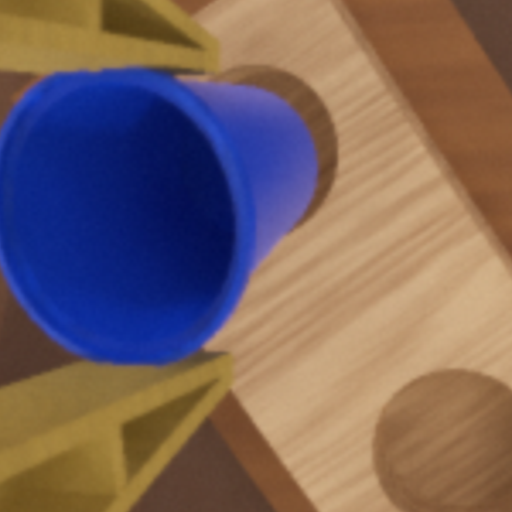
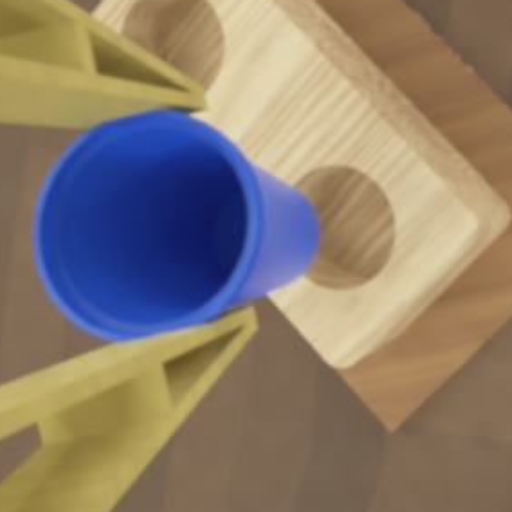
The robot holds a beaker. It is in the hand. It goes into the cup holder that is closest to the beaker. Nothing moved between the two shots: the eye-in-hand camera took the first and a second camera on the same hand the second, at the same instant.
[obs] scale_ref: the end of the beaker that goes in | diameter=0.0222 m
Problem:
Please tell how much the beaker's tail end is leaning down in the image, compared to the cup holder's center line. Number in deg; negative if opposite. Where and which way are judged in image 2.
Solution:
-8
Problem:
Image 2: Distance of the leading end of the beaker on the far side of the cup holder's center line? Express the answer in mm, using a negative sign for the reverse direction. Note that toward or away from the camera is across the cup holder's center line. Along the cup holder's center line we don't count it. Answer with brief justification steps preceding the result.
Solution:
Image 2: tip at (265, 235), cup holder at (336, 227)
Image 1: tip at (245, 164), cup holder at (253, 152)
Let g be the gap along the axis, d the offset away from image 2's camera, and s the offset downward in image 2
s ≈ -1.8 mm
In image 2 it looks 13.6 mm out along the axis: 0.48 g + 0.88 d + 0.01 s = 13.6
In image 1 it looks 1.2 mm out along the axis: 0.24 g - 0.97 d + 0.04 s = 1.2
Solving: g = 21.2 mm, d = 3.9 mm
Answer: +3.9
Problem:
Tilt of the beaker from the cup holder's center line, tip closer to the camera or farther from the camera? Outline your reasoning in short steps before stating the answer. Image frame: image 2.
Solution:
Tip at (265, 235)
30 mm back along its center line: (179, 227)
If it were straight, that would be at (156, 259)
The difference has a component of 26.6 px closer to the camera
At about 5.41 px/mm, that's 26.6 / 5.41 = 4.9 mm
Its tail end leans asin(4.9 / 30) = 9° that way, so its tip points farther from the camera
Answer: Farther
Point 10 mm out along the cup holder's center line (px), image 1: (237, 152)
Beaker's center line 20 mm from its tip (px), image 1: (183, 188)
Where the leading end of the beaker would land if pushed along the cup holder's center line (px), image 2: (319, 223)
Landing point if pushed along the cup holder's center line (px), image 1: (277, 163)
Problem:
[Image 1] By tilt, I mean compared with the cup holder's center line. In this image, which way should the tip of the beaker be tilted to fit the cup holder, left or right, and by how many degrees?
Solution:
Left, 9 degrees
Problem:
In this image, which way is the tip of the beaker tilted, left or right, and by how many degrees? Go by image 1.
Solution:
Right, 9 degrees
